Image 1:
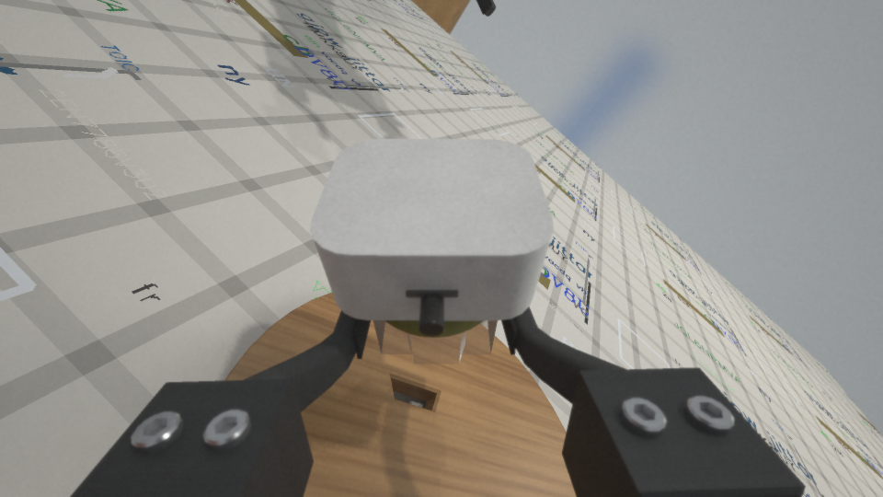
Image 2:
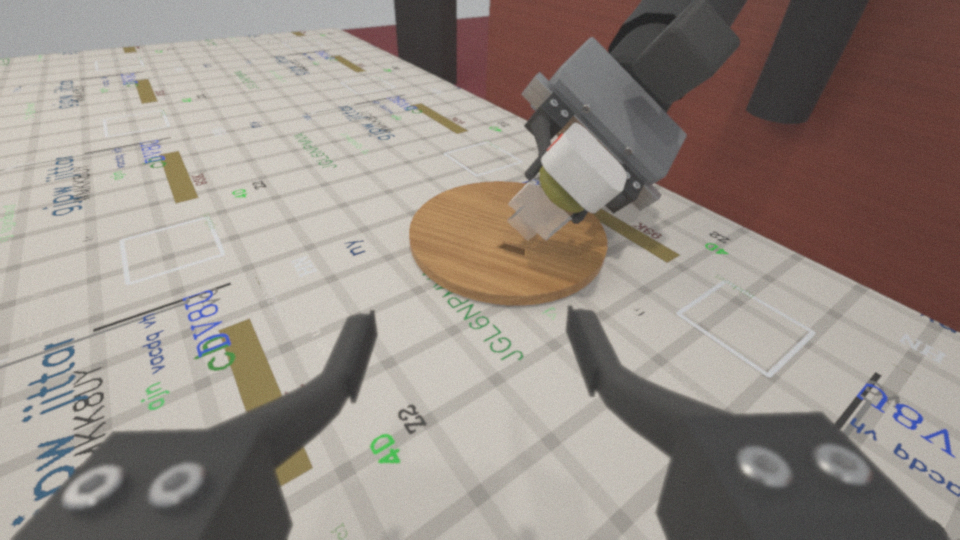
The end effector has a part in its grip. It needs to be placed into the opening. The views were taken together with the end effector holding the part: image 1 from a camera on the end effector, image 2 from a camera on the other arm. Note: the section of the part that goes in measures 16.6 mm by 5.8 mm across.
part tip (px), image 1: (436, 355)
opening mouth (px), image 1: (415, 393)
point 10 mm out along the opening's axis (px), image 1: (433, 379)
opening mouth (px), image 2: (513, 247)
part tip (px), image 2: (518, 228)
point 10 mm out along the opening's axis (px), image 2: (514, 234)
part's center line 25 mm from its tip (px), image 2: (548, 201)
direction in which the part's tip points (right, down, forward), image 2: [-0.58, 0.53, 0.62]
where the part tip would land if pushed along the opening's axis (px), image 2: (516, 252)
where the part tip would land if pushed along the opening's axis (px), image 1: (407, 381)
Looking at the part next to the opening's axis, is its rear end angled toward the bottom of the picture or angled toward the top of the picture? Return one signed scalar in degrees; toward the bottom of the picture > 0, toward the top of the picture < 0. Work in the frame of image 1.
-21
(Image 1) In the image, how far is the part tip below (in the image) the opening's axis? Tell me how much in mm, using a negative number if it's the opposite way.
-4.6
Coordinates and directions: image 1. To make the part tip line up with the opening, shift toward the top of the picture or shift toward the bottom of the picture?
down
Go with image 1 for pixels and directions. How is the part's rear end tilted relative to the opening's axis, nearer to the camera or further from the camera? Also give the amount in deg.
29 degrees nearer
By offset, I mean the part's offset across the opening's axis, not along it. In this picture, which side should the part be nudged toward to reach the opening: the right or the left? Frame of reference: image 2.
It should be nudged toward the left.
